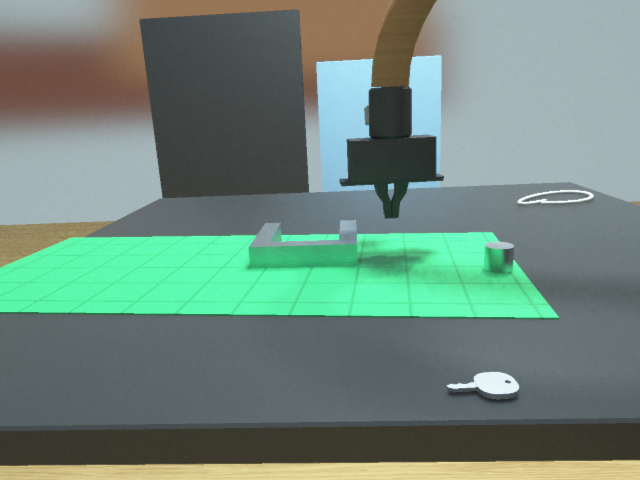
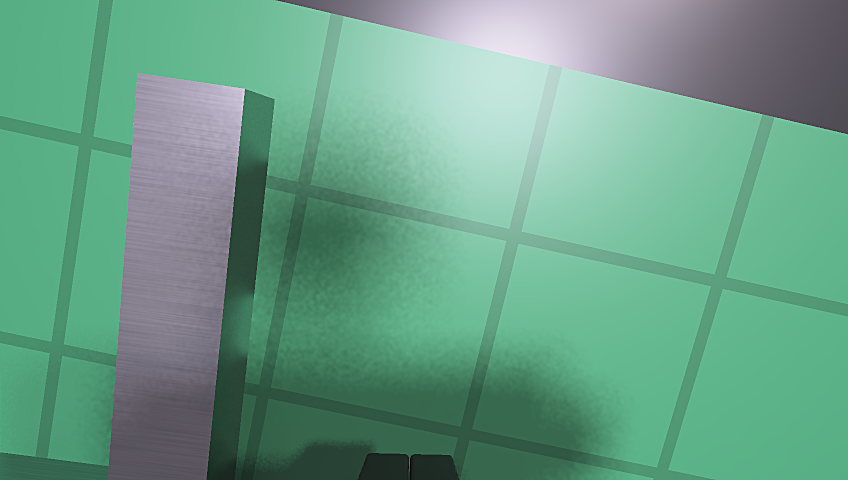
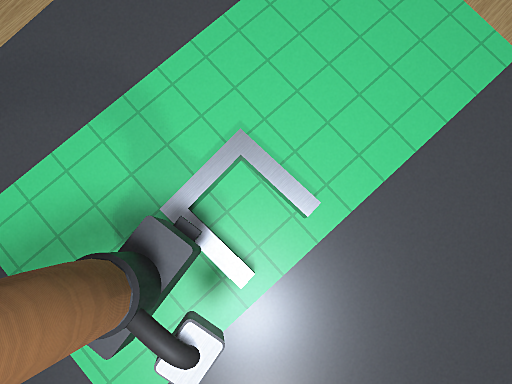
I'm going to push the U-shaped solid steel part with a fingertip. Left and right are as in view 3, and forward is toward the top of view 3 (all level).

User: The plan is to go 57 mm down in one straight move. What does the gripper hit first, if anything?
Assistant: The table
